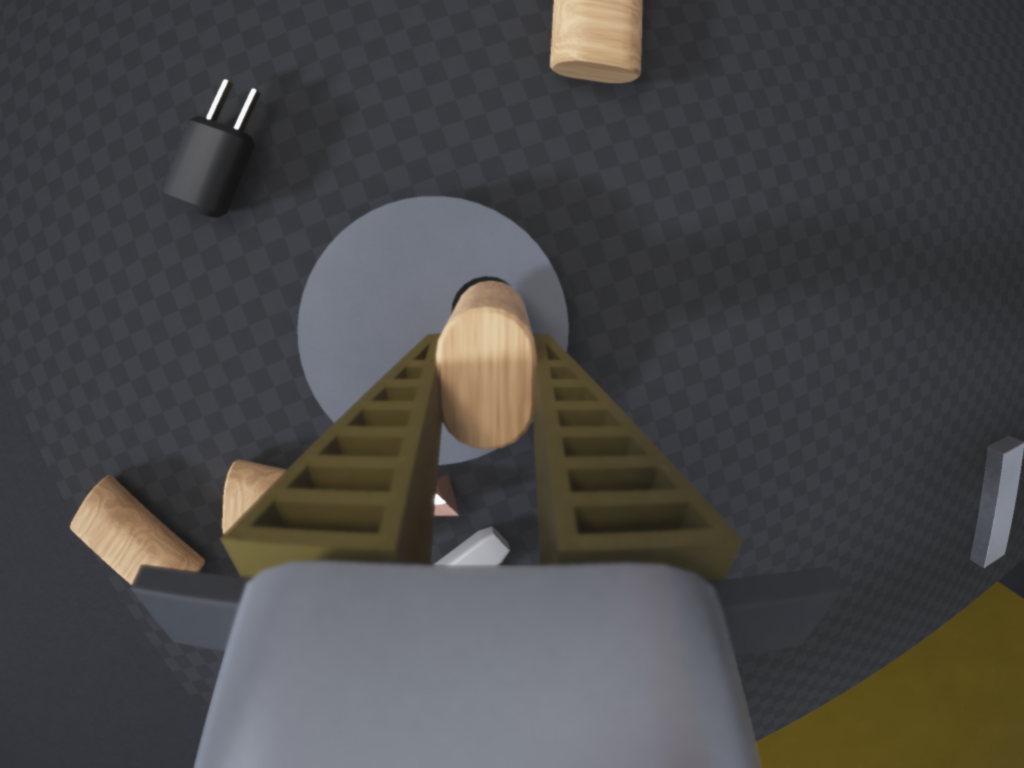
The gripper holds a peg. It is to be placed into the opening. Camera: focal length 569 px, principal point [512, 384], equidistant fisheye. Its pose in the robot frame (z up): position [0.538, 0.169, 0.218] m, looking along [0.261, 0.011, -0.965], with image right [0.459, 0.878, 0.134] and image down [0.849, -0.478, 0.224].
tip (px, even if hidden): [491, 332]
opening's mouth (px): [488, 328]
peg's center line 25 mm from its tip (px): [489, 349]
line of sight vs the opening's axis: 9°
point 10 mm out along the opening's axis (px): [491, 332]
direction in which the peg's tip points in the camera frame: [-0.02, -0.28, 0.96]
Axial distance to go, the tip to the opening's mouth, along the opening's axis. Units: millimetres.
Unclear when looking along the axis: roughly 2 to 23 mm. A side view would help.
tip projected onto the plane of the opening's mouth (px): [488, 329]
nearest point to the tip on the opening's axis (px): [491, 332]
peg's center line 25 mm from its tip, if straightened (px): [499, 344]
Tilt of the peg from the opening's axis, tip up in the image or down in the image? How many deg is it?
3° up
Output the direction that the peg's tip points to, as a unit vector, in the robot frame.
[0.00, 0.13, -0.99]
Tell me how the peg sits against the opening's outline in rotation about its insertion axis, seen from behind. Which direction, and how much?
Clockwise, 3 degrees
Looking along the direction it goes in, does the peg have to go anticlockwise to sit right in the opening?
Yes
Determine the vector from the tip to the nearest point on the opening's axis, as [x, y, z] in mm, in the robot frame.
[0.0, 0.0, 0.0]
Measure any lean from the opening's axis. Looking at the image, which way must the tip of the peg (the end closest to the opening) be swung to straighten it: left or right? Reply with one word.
left
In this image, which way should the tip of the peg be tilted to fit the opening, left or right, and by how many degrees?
Left, 7 degrees
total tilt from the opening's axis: 7°
